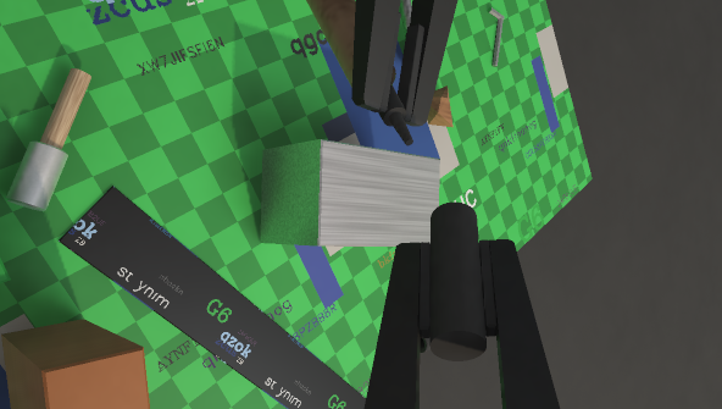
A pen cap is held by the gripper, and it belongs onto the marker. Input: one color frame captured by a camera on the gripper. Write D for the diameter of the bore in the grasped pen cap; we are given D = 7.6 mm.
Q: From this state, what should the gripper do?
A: Tilt the pen cap's tail end 19° right and 20° away from the camera, pivoting on its leading end. Move the pen cap 14.7 mm towards the camera. Then push it straight on.
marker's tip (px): (409, 142)
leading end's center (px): (453, 218)
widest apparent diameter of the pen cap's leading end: 46 px
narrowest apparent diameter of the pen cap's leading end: 33 px
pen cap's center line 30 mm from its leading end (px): (457, 321)
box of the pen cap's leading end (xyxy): [430, 201, 476, 233]
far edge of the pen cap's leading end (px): (459, 233)
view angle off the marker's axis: 53°
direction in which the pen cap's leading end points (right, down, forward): [0.02, -0.73, 0.69]
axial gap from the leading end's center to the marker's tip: 15.0 mm
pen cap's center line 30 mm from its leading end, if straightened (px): (513, 324)
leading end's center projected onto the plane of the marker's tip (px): (428, 172)
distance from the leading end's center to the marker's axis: 14.7 mm
